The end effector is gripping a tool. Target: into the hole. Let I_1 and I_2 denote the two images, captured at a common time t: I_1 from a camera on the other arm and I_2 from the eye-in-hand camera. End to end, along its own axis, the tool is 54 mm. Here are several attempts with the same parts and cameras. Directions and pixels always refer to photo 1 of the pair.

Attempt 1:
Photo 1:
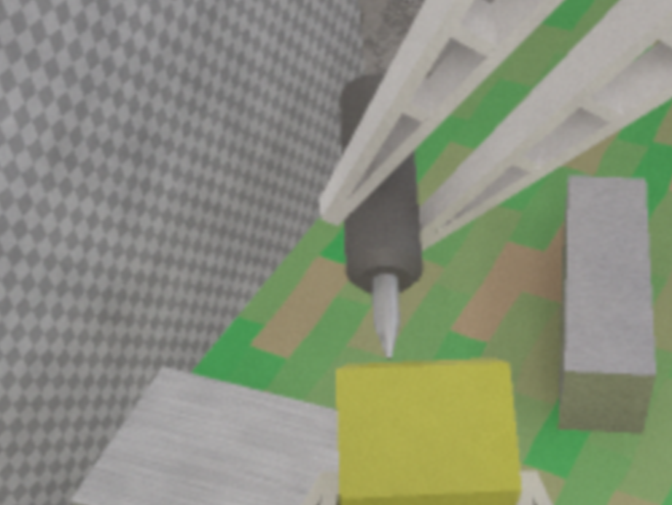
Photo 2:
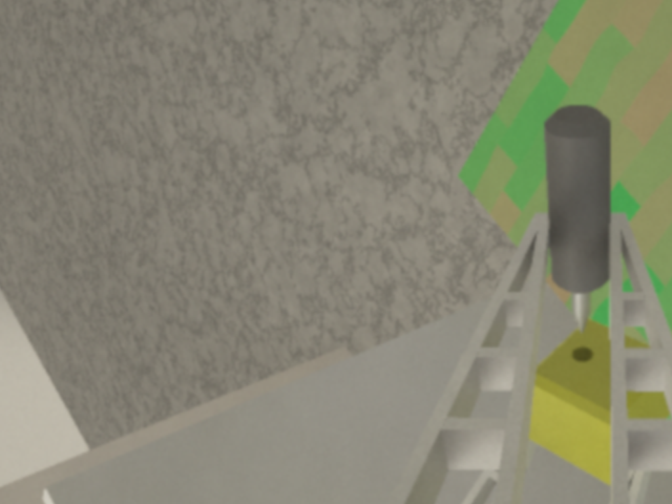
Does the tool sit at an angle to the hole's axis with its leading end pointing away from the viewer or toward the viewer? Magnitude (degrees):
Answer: 0°

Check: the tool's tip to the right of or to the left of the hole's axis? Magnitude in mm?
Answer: 0 mm

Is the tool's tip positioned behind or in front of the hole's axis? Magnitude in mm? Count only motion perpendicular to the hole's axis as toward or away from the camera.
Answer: 0 mm
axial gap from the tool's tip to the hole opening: 7 mm

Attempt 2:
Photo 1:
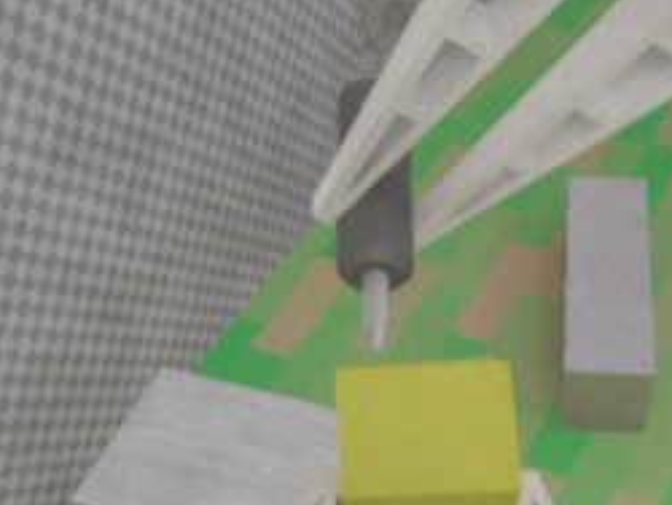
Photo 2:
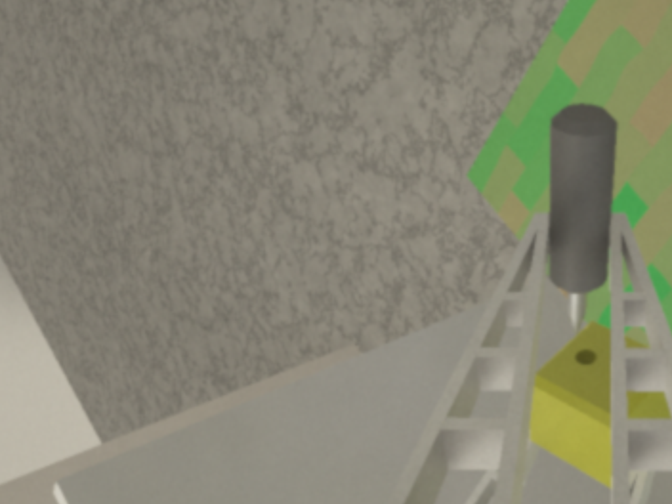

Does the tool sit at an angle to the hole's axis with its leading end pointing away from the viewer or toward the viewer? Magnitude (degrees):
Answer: toward, 3°

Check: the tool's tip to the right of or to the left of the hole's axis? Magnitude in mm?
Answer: left, 2 mm

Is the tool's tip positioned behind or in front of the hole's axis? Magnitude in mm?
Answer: in front, 1 mm
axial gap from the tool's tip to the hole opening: 7 mm

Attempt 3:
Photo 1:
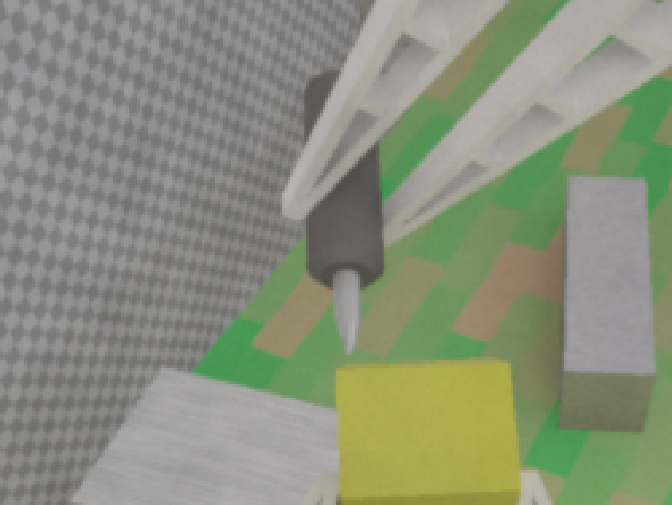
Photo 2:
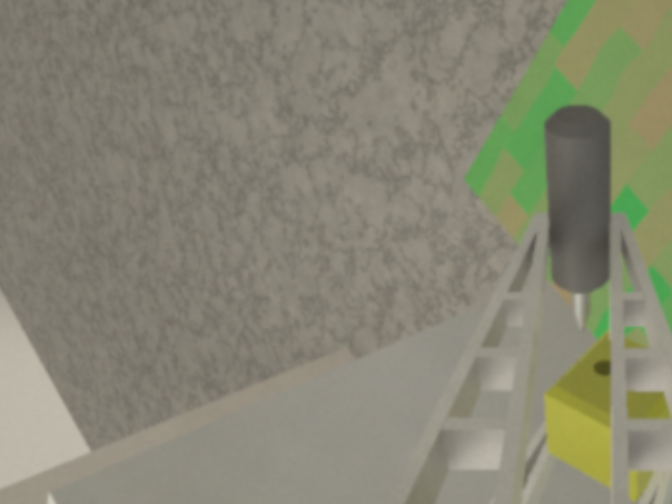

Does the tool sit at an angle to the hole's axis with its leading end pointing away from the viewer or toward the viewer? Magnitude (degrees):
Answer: 0°

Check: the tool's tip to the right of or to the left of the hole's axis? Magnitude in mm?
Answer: left, 6 mm
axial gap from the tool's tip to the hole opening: 8 mm
